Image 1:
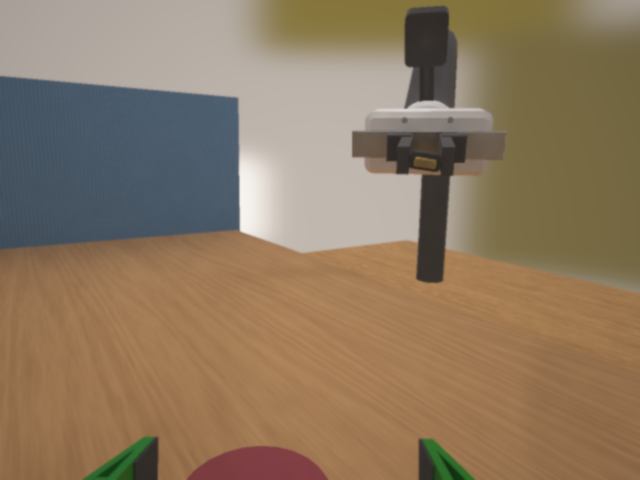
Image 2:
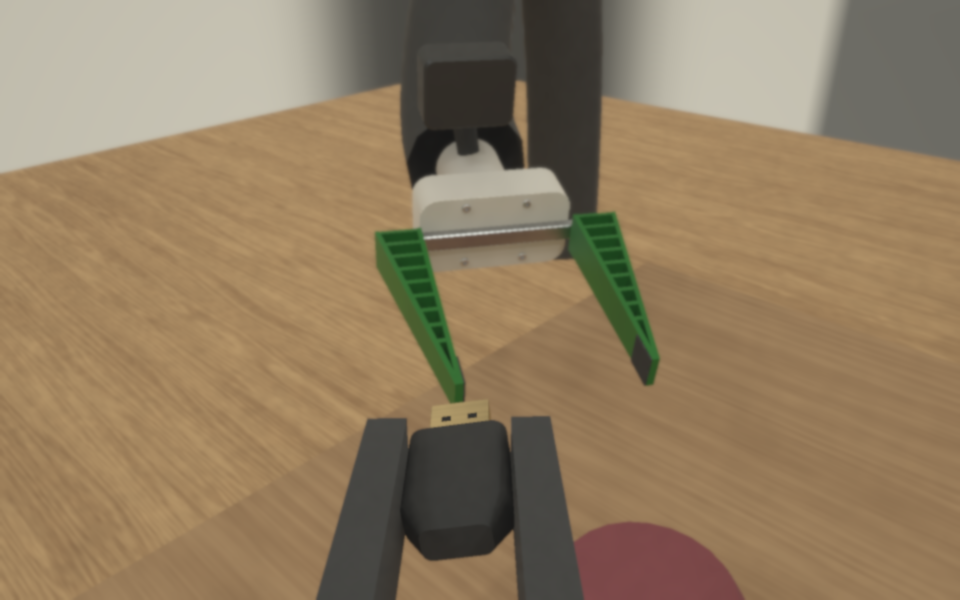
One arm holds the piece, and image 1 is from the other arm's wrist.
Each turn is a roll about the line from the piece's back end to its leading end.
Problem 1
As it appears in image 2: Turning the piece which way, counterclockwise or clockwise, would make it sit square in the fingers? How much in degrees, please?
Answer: Clockwise, 8°

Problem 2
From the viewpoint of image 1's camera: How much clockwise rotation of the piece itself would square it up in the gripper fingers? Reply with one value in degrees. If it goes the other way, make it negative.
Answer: -8
